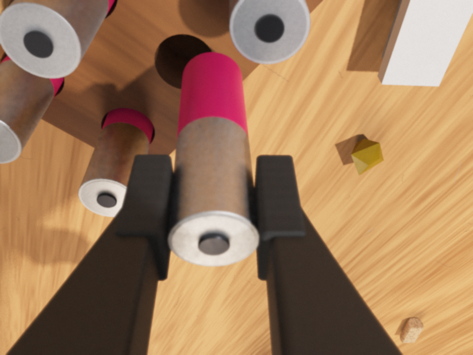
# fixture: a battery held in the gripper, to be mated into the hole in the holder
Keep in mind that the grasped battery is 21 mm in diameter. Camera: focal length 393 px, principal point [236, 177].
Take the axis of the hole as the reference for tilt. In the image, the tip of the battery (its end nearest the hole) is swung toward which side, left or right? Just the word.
left
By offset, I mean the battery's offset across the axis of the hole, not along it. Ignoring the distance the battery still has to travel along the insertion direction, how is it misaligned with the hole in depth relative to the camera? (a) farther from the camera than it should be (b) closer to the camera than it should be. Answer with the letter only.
b
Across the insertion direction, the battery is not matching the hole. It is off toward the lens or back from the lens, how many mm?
Toward the lens, 5.2 mm.
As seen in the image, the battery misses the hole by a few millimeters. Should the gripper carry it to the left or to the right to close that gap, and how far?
To the left, 10.7 mm
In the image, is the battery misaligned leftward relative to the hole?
No
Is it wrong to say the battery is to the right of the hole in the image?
No
